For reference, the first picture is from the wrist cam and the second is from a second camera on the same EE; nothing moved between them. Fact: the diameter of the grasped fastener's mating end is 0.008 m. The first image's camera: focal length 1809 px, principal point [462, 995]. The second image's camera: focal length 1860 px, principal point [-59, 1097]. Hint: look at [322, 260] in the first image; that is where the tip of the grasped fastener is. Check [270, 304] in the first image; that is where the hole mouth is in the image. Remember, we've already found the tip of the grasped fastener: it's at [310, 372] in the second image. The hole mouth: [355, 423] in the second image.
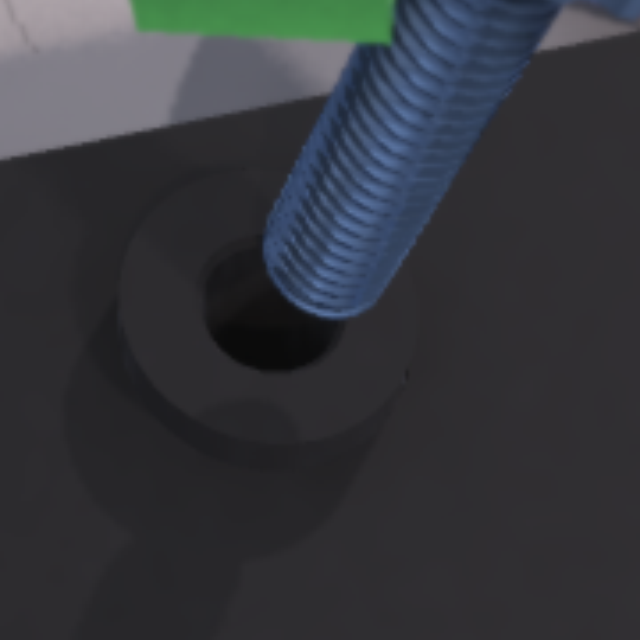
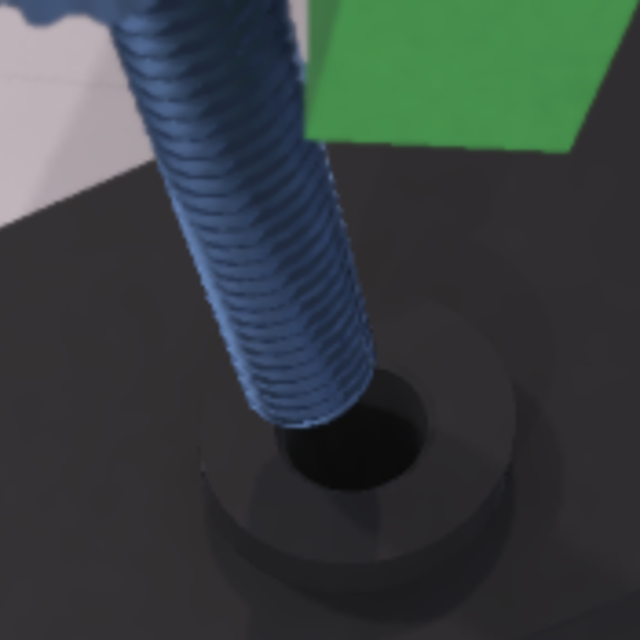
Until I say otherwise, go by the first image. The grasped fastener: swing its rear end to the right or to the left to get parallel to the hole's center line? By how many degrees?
11° left
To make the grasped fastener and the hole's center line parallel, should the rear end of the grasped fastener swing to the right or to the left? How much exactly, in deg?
11° left
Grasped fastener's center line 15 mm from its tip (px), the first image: [405, 115]
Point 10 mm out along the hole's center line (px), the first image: [284, 210]
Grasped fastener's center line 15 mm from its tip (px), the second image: [255, 197]
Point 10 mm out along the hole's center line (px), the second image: [360, 320]
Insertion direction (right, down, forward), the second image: [0.18, 0.23, 0.95]
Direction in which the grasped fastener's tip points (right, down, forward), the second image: [0.37, 0.25, 0.90]
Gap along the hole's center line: 5.6 mm
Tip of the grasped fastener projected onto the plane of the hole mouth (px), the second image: [309, 426]
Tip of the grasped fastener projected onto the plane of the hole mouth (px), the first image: [313, 310]
